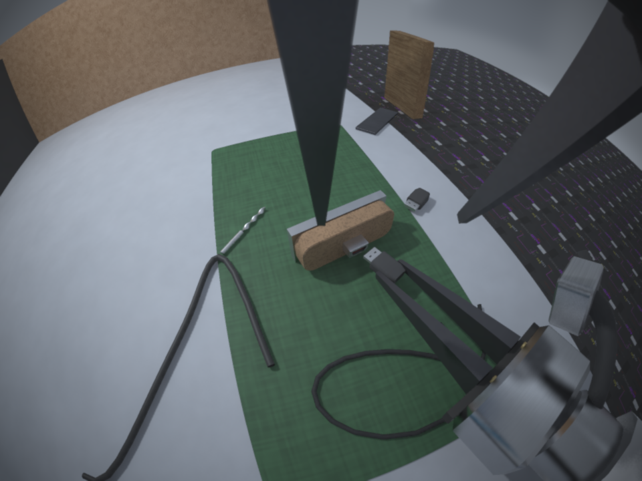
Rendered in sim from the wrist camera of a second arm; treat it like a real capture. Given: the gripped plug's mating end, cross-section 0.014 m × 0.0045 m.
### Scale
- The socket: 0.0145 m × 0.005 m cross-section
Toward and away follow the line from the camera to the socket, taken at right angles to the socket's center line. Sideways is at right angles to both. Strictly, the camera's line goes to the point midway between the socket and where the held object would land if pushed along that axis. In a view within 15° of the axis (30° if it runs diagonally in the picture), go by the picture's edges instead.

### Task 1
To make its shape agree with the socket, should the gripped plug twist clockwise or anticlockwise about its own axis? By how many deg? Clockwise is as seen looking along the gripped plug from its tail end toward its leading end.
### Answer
Hard to tell from this view: somewhere between 18° clockwise and 10° anticlockwise. A closer look or another angle would help.

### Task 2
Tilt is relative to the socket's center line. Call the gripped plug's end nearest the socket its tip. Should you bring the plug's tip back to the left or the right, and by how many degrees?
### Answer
The right, 11°

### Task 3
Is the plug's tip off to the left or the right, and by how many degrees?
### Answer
The left, 11°
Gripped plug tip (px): (368, 252)
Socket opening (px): (359, 250)
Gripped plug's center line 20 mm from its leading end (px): (386, 267)
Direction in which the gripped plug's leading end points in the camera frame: [-0.68, -0.57, 0.47]
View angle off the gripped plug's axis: 71°
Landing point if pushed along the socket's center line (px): (364, 248)
